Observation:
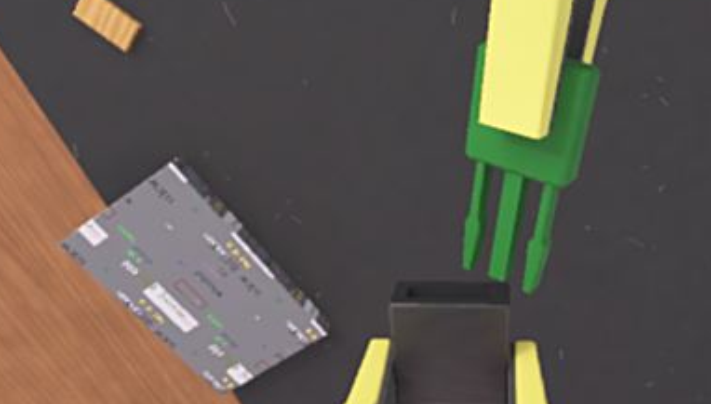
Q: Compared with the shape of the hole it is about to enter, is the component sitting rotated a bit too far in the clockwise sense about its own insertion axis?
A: Yes
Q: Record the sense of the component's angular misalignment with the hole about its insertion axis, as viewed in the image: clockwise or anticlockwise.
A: clockwise
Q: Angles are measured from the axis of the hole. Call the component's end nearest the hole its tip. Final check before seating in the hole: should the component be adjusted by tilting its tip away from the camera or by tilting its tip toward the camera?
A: It should be adjusted by tilting its tip 7° toward the camera.
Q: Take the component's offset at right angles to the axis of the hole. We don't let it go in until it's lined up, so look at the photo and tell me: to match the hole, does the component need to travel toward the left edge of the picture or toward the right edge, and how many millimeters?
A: Toward the left edge, 12 mm
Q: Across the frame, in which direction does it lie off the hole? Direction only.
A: right
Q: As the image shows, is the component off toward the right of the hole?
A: Yes
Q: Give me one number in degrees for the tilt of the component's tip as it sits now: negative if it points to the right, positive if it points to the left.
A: +8°
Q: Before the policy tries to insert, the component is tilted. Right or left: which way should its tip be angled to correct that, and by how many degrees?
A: Right, 8 degrees
